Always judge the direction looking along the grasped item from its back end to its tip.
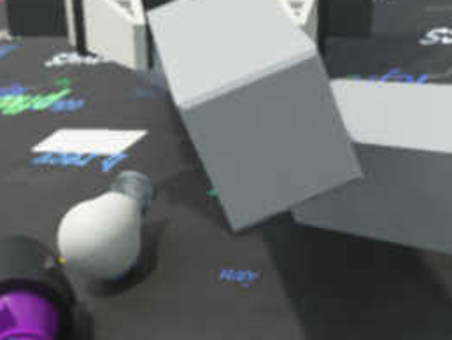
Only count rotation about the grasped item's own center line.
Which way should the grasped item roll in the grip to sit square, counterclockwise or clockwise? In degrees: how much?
counterclockwise, 21.9°
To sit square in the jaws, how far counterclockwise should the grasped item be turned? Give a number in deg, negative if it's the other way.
21.9
